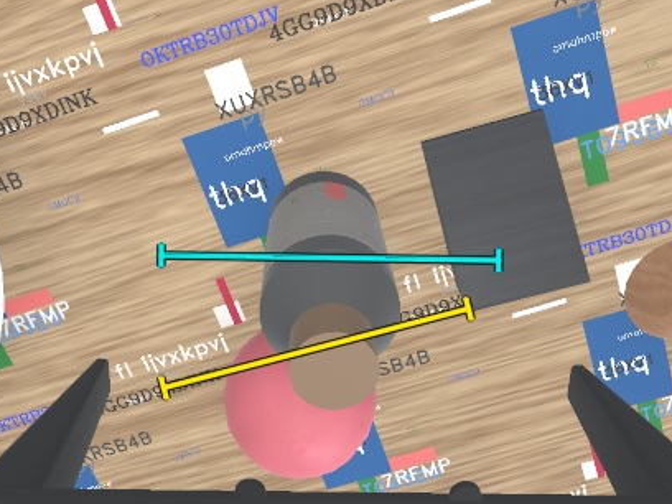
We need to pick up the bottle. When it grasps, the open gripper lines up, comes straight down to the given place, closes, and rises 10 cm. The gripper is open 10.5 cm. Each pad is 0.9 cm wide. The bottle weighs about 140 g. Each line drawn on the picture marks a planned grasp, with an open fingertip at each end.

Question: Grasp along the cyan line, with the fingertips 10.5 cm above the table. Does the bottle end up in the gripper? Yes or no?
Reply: No
